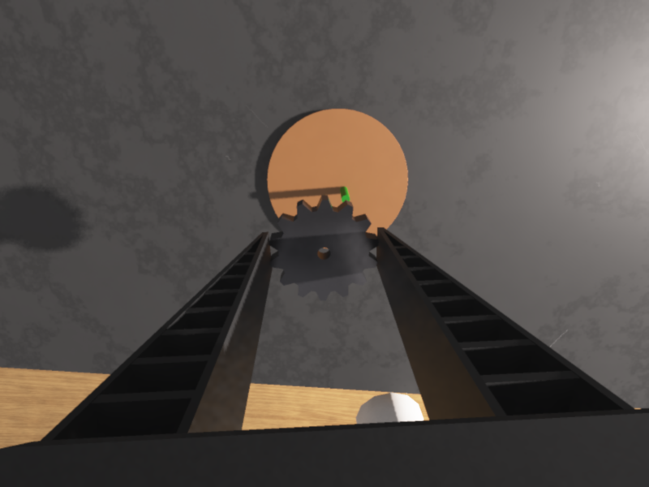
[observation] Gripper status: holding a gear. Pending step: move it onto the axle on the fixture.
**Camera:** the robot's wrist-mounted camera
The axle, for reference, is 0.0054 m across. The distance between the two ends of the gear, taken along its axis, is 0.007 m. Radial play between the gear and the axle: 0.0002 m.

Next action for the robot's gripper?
Swing the gear's tail end 3° left and 3° up in the image, pivoting on its leading end. Move the gear 13.0 mm right and 5.9 mm up in the image. Then guide it straight on.
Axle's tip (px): (345,199)
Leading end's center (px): (323,247)
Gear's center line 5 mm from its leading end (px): (323,251)
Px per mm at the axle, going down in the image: 1.5
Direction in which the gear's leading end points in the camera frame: [-0.04, -0.40, 0.92]
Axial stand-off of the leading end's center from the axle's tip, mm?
Can't tell exactly when looking along the axis: about 54 to 76 mm. A look from the side would help.
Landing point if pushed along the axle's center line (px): (325,208)
